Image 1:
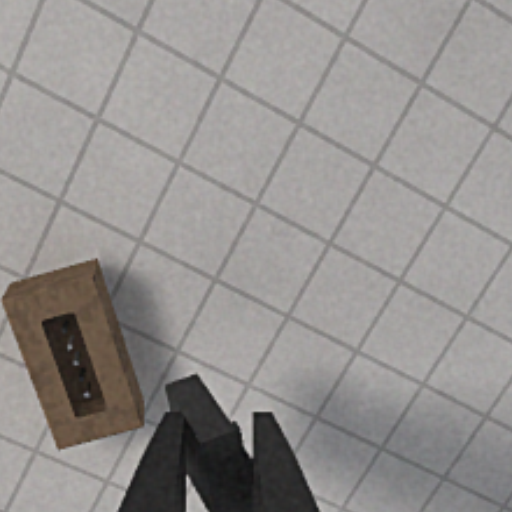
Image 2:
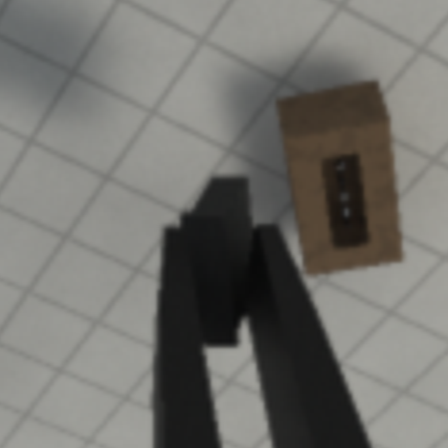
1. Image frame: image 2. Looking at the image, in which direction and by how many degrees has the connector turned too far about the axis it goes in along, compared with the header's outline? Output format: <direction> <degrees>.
clockwise 2.9
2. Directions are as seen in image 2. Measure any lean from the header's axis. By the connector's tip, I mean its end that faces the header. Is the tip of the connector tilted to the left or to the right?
The tip is tilted to the right.
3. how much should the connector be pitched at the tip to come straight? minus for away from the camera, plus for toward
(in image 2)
+15.8°
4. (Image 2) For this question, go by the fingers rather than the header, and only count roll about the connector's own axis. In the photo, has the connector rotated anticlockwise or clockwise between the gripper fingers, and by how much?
It has rotated 9.3° anticlockwise between the fingers.
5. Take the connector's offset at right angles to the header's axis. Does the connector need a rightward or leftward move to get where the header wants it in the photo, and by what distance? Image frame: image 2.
Rightward, 16.9 mm
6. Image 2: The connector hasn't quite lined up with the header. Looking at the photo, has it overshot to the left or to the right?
It has overshot to the left.
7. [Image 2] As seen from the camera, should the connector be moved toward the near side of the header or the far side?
far
